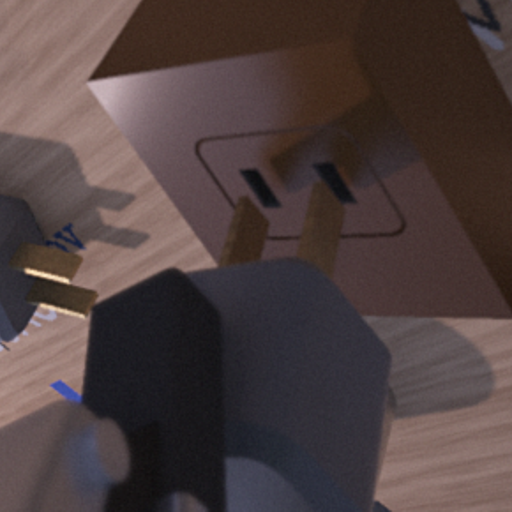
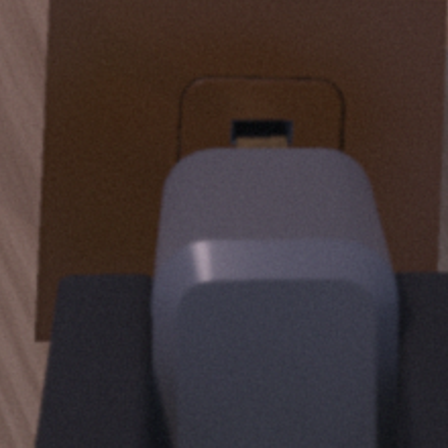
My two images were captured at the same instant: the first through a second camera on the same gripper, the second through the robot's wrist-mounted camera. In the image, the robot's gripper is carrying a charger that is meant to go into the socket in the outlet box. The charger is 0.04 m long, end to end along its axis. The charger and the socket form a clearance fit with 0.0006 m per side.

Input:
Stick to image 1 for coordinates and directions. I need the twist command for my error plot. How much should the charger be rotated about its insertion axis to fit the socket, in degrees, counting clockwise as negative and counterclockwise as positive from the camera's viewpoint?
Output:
-2.9°

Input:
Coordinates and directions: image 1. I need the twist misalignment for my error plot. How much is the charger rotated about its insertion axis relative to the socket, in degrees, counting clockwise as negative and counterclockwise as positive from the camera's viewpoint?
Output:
2.9°

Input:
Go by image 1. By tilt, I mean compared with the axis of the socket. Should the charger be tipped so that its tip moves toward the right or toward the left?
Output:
Its tip should move toward the right.

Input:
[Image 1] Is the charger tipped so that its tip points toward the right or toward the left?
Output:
Its tip points toward the left.
